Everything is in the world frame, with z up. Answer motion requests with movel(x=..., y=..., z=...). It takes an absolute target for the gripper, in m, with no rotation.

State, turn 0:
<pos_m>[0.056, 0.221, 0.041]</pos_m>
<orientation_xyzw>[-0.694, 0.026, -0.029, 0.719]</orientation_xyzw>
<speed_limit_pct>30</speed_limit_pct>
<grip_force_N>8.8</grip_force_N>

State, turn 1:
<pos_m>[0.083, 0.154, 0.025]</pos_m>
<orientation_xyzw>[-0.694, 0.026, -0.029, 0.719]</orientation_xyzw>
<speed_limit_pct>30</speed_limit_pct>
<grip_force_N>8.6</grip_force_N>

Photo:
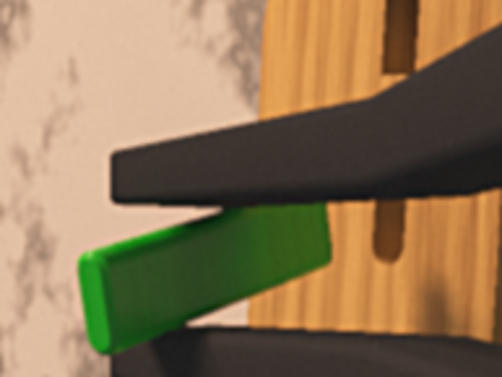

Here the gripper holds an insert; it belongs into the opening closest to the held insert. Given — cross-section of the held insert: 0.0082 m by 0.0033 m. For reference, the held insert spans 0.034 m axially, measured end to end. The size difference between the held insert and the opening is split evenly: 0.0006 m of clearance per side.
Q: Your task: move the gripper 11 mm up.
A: movel(x=0.083, y=0.154, z=0.036)

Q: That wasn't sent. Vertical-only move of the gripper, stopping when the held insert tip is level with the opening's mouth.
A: movel(x=0.083, y=0.154, z=0.014)

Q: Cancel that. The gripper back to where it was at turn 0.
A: movel(x=0.056, y=0.221, z=0.041)
